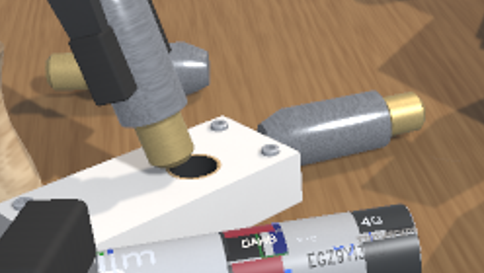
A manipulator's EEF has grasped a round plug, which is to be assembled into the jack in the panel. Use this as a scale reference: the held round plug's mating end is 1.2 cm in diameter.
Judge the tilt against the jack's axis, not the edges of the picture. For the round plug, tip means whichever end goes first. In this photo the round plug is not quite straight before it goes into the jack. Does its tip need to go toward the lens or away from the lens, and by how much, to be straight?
Away from the lens, 7°
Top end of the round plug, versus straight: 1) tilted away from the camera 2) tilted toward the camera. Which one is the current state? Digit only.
1
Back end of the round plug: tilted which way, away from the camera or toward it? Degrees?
Away from the camera, 7°
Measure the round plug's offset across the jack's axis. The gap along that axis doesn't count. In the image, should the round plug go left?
No
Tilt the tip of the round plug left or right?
Left
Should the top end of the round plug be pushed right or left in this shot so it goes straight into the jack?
Right.
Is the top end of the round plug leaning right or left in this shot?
Left.
